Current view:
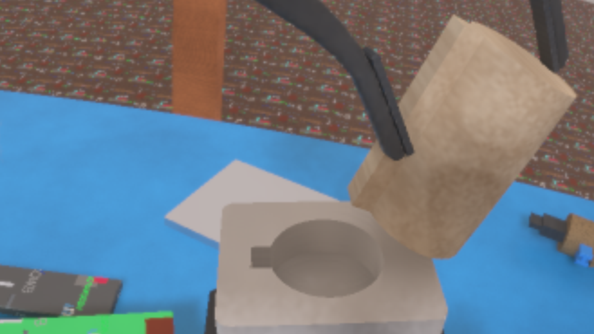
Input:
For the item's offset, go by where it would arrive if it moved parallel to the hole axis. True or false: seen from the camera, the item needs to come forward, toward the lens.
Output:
True
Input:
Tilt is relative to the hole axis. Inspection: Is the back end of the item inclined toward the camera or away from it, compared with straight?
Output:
The back end is inclined 7° away from the camera.
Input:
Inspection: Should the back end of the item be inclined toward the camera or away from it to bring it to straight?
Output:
The back end should be inclined 7° toward the camera.
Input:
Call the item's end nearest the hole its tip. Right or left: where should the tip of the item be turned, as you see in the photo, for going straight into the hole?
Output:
right
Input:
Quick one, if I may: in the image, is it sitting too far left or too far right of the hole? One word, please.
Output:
right
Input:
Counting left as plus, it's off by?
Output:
-16.1 mm
